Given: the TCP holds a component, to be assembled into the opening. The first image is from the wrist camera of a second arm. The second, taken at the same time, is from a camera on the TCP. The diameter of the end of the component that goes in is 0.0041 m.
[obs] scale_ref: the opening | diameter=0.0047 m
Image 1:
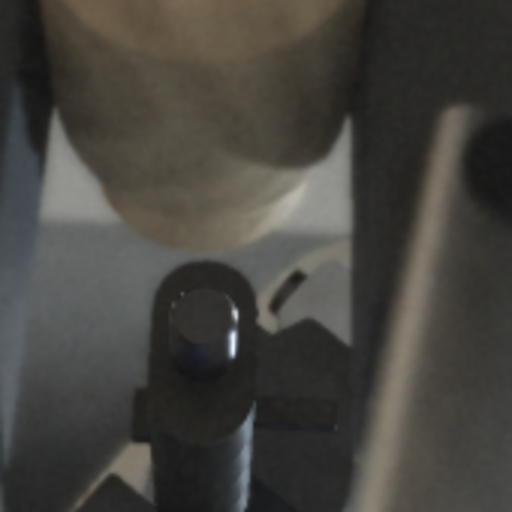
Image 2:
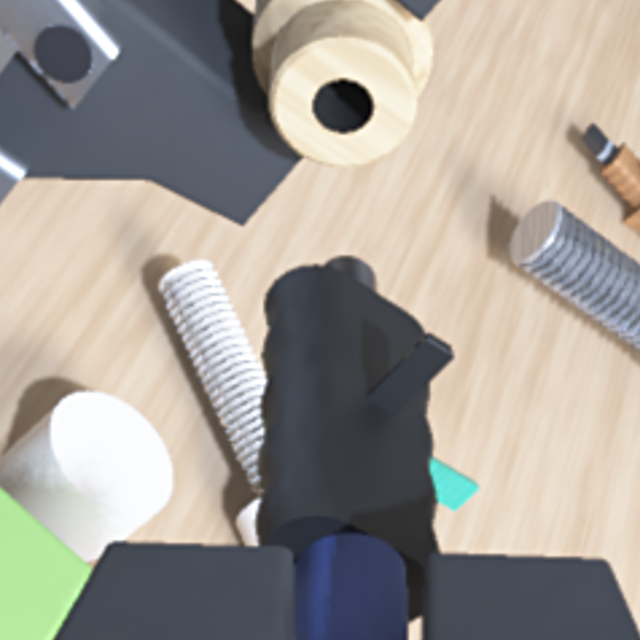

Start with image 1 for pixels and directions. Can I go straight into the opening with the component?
Yes. It's lined up and straight, so guide it straight in.

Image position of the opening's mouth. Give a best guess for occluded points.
[202, 152]

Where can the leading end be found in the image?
[203, 315]

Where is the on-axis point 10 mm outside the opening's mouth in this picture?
[202, 233]

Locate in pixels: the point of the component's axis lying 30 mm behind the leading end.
[202, 474]

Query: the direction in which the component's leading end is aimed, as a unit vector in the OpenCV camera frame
[0.02, -0.58, -0.81]

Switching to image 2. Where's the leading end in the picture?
[345, 276]

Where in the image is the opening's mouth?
[343, 106]

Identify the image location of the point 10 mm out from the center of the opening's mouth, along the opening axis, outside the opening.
[344, 179]

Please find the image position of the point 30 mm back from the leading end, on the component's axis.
[349, 603]

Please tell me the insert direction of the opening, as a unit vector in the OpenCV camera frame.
[-0.05, -0.68, 0.73]

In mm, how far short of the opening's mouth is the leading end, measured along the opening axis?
21.7 mm

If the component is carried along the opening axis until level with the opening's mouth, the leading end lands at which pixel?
[343, 105]

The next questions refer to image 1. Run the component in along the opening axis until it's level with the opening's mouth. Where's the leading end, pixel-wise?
[203, 152]
